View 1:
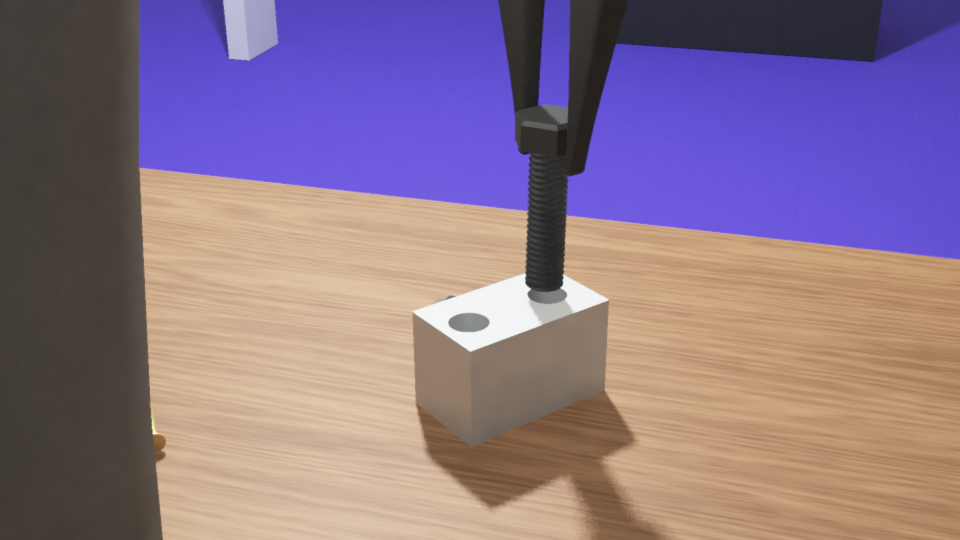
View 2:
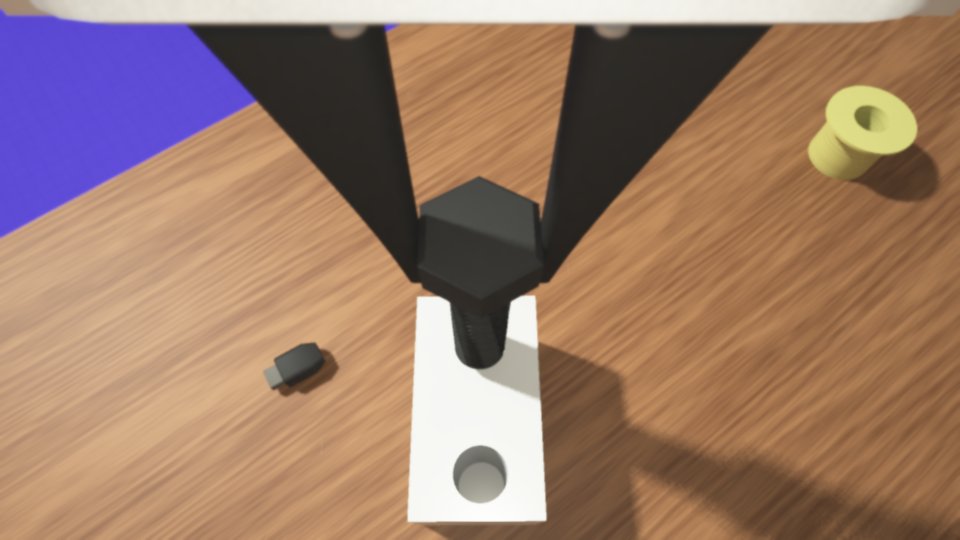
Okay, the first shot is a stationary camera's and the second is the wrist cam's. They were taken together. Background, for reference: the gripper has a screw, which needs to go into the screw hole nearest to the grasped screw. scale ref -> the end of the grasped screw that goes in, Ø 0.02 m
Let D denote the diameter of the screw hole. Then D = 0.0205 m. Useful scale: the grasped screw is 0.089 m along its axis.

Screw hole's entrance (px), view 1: (547, 294)
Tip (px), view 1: (544, 283)
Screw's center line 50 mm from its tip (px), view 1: (547, 191)
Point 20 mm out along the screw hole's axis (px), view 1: (548, 259)
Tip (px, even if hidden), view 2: (480, 345)
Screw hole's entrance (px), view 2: (479, 345)
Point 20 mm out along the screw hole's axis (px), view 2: (479, 328)
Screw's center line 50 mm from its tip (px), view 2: (480, 293)
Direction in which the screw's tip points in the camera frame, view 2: [0.00, 0.44, 0.90]
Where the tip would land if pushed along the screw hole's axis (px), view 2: (480, 350)
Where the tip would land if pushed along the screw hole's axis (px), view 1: (543, 296)

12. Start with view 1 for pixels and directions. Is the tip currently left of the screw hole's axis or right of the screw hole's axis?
Left

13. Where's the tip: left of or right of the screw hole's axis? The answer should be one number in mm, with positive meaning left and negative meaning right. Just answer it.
+1.8

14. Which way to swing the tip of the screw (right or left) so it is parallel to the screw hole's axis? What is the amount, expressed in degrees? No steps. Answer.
Right, 1 degree

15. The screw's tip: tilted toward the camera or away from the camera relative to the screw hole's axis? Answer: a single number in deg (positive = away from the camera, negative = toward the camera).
0

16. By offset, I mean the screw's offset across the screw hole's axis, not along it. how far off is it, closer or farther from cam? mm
closer, 1.7 mm

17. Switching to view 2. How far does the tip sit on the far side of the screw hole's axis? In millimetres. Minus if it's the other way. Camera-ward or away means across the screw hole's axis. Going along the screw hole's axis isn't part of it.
-2.4
